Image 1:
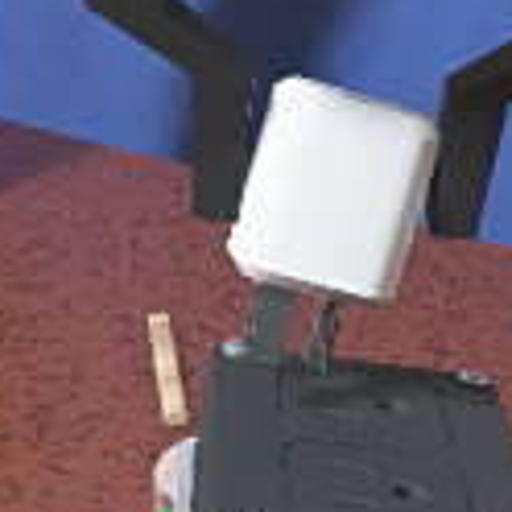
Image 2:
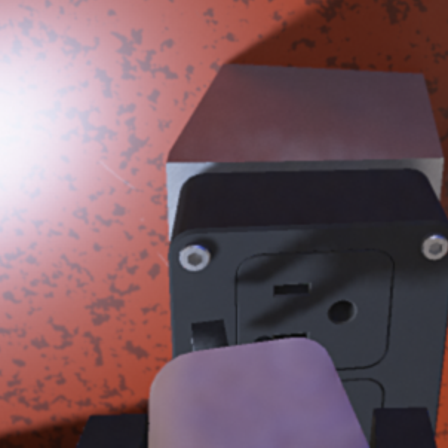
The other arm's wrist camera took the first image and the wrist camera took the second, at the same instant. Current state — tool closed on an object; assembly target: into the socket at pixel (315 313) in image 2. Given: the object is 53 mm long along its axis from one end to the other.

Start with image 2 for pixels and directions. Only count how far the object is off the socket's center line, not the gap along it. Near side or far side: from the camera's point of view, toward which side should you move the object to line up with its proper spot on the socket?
Near side

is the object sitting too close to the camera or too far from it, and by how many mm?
too far from the camera, 1.0 mm

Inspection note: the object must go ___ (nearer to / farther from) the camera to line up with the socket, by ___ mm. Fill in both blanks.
Nearer to, 1.0 mm

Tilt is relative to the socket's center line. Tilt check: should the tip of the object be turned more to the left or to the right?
right

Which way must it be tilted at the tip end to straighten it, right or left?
right

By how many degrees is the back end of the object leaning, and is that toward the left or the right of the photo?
8°, toward the right.

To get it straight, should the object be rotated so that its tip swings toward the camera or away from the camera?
Toward the camera

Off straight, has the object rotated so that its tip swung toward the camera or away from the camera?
Away from the camera

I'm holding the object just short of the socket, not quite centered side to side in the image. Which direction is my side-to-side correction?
Rightward.
